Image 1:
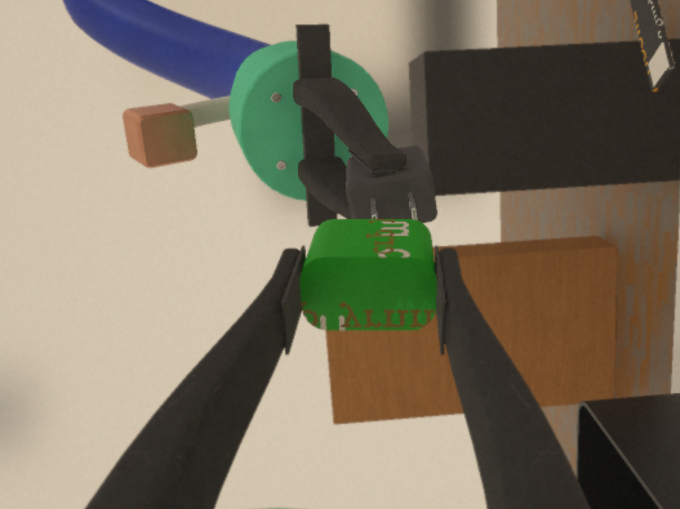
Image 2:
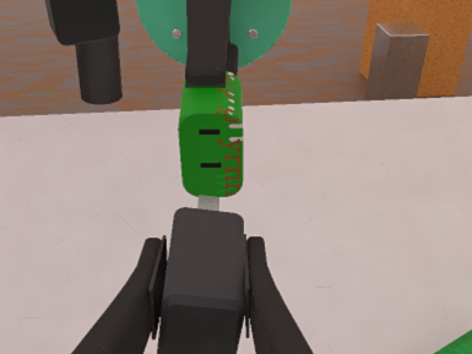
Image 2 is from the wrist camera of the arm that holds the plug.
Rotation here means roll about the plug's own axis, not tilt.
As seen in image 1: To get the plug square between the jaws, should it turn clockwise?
Yes
